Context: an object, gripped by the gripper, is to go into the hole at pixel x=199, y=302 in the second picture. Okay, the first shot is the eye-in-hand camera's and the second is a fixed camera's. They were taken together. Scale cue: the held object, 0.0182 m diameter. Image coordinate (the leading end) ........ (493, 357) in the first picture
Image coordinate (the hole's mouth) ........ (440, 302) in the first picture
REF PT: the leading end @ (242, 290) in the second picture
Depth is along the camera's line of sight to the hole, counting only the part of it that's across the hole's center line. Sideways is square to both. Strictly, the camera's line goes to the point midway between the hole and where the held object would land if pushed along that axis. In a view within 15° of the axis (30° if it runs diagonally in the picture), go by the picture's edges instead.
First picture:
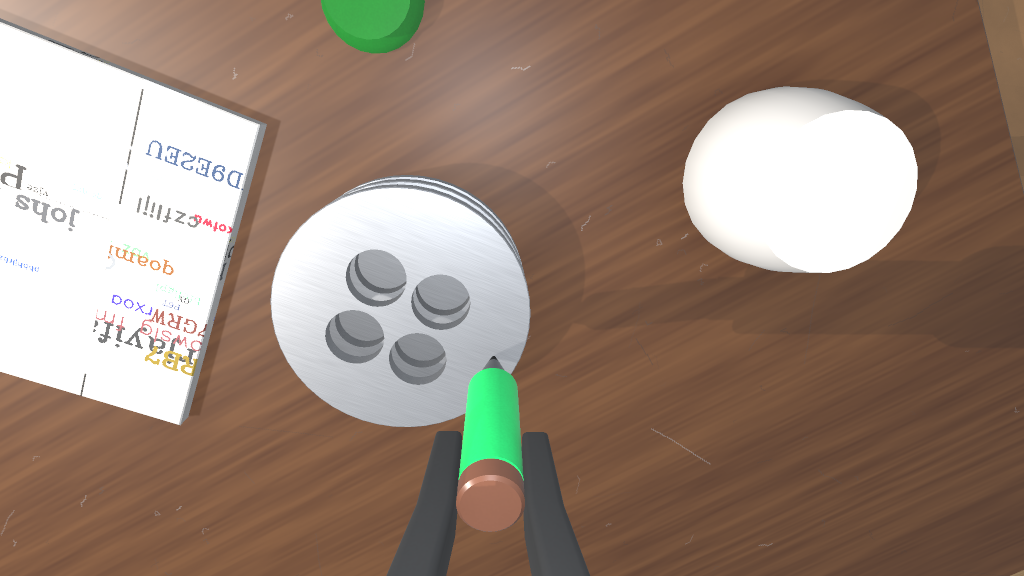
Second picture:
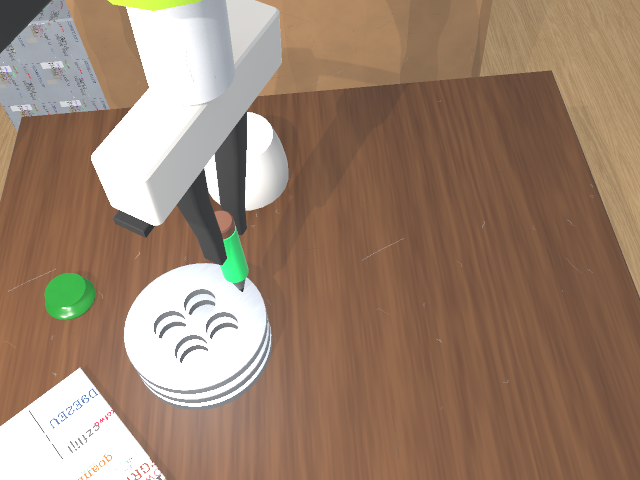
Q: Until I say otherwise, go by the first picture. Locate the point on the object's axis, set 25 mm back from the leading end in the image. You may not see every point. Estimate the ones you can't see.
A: (493, 387)
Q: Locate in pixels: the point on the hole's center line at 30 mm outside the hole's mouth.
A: (434, 332)
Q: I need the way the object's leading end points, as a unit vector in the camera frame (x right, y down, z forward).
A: [-0.02, -0.32, 0.95]
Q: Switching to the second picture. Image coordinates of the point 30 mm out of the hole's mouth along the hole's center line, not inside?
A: (191, 281)
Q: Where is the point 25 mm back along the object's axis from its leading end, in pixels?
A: (236, 273)
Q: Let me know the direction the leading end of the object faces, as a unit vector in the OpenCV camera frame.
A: [0.07, 0.55, 0.83]
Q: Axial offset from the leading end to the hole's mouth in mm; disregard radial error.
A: 1.2 mm
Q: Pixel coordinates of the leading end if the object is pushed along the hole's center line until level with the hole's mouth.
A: (242, 291)
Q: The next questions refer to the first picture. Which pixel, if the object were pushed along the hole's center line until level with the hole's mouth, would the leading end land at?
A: (493, 356)
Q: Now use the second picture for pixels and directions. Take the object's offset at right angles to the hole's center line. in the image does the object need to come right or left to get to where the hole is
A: left
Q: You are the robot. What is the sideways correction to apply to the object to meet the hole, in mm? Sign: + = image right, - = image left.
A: -32.0 mm
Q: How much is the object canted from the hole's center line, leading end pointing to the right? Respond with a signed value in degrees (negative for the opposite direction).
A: 1
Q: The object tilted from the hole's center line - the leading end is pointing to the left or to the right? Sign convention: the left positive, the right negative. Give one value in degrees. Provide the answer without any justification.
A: -1
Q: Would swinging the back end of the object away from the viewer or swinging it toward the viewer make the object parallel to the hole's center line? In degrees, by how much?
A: Away, 1°
